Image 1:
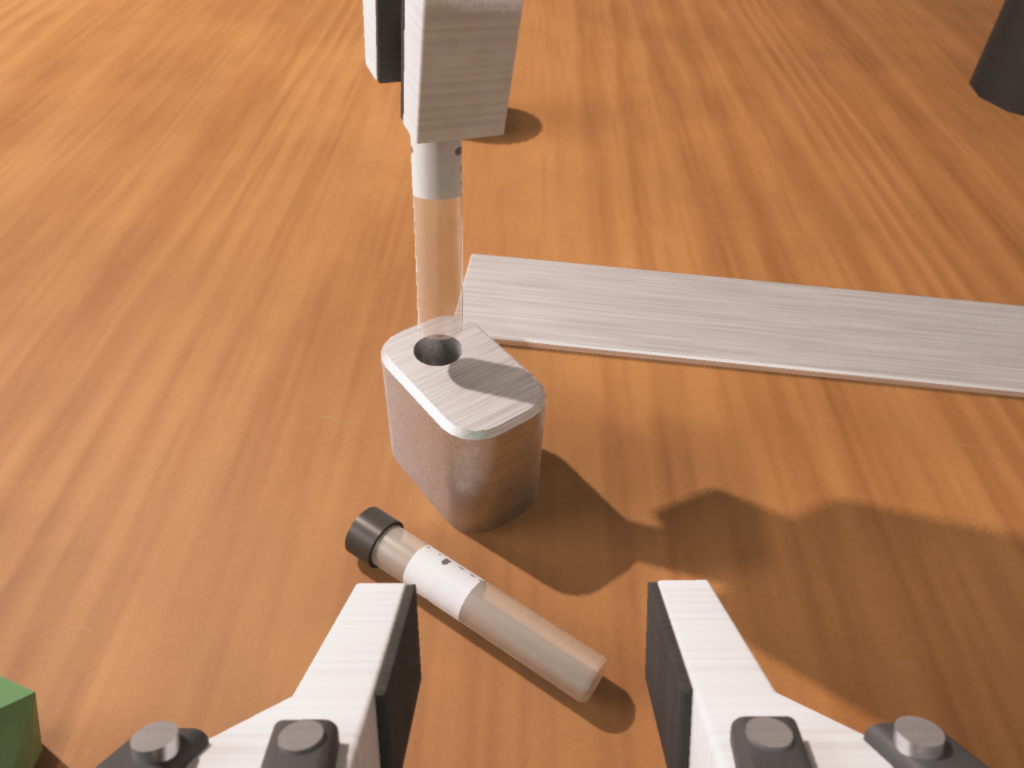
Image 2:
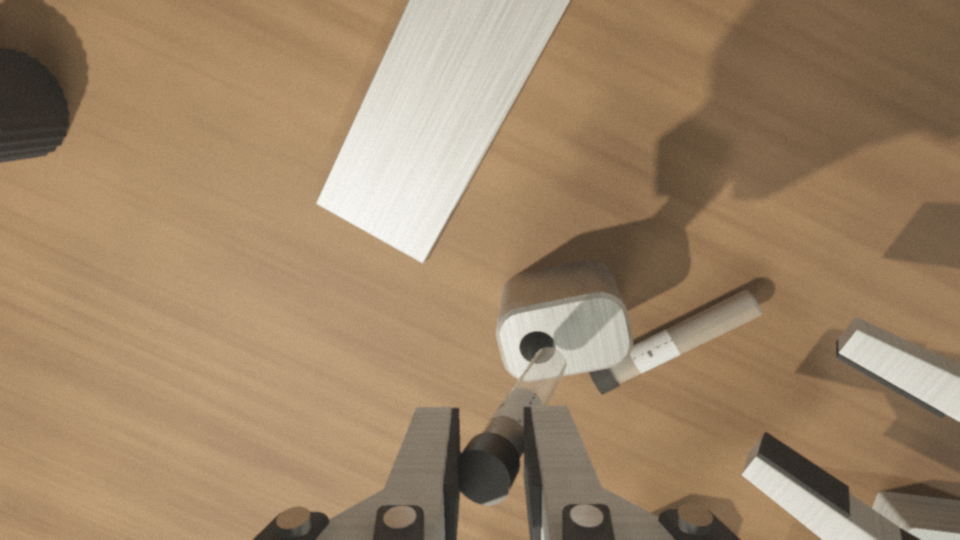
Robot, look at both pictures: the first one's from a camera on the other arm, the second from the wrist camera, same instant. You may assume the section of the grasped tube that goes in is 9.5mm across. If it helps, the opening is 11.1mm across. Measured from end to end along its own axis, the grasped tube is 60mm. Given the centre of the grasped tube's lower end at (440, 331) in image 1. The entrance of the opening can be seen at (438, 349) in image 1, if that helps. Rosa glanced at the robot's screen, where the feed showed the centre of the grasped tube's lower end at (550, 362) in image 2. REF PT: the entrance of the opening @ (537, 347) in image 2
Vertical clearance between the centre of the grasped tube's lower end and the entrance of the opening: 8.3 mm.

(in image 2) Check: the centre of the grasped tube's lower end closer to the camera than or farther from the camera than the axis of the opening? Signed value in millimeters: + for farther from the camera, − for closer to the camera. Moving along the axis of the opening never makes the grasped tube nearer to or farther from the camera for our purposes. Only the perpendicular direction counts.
1

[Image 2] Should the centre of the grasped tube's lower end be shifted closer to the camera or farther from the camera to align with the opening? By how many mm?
1 mm closer

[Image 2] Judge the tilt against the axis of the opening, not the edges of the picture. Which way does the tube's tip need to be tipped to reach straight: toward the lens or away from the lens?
Toward the lens, by 6°.

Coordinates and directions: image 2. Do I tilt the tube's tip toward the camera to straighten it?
Yes.

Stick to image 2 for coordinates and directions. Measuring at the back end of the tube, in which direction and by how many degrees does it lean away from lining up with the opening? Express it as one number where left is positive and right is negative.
+14°

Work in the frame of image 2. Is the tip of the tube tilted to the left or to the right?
The tip is tilted to the right.

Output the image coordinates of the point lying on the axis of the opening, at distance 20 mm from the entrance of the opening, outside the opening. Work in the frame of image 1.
(434, 276)

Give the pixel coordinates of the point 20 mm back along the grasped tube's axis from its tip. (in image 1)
(438, 240)

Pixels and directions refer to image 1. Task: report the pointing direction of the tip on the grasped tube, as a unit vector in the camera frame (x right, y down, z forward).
[-0.03, 0.88, 0.48]

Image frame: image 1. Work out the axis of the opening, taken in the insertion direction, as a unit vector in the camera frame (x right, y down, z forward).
[-0.03, 0.72, 0.69]

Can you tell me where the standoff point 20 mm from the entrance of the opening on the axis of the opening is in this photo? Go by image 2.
(537, 381)

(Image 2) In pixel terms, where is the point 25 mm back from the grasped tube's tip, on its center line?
(528, 399)

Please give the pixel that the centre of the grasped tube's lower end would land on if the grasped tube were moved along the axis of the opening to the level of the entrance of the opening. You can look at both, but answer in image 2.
(549, 348)

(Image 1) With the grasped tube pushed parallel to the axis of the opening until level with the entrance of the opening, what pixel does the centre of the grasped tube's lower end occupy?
(442, 360)

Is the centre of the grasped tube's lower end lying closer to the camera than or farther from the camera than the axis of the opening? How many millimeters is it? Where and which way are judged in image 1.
4 mm closer

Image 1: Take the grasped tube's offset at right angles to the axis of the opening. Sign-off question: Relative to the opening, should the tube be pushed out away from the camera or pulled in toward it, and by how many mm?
Out away from the camera, 4 mm
